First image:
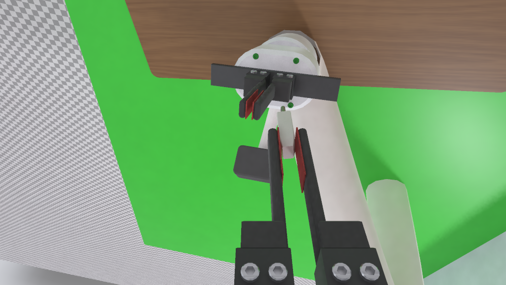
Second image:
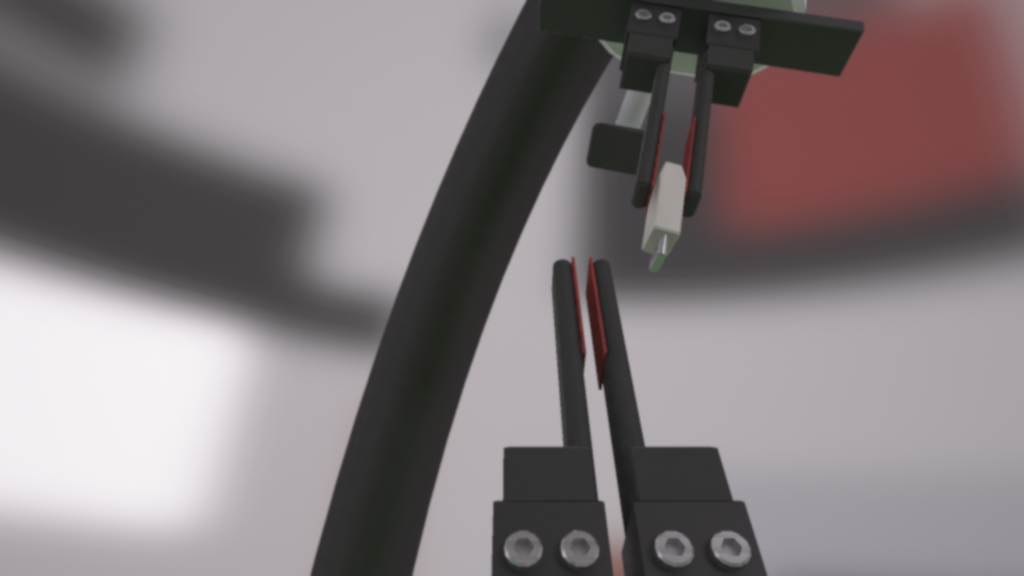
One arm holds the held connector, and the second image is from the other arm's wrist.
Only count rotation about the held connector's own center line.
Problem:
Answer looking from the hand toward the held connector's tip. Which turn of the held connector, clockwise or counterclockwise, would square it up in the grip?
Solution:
clockwise

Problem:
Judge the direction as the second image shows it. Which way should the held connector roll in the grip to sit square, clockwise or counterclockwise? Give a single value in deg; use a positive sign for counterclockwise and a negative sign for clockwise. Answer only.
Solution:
7

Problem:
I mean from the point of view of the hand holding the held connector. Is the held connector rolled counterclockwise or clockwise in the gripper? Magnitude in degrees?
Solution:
counterclockwise, 7°
